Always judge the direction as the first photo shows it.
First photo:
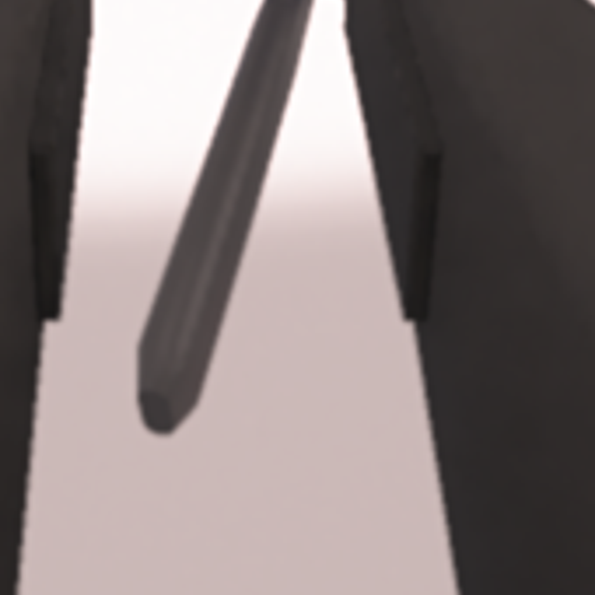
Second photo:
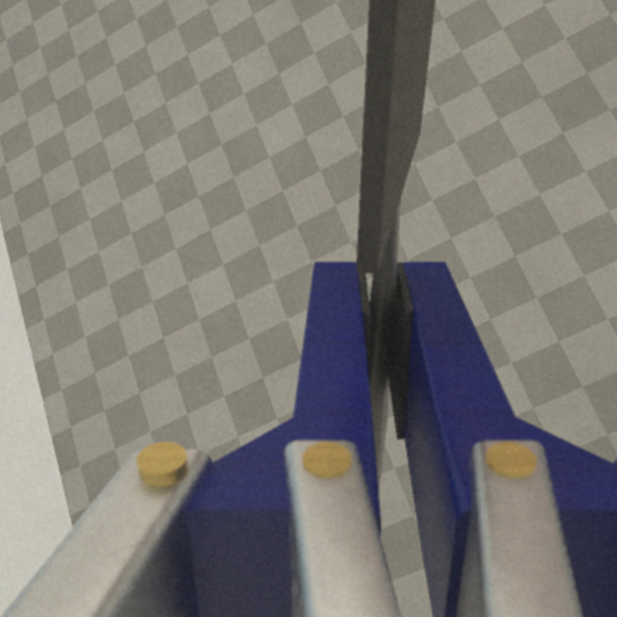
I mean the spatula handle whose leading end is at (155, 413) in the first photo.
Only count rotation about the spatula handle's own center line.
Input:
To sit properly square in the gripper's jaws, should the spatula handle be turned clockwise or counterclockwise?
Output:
Clockwise
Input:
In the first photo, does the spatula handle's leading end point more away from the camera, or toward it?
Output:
Toward
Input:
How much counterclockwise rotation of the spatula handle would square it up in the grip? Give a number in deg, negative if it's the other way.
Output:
-15
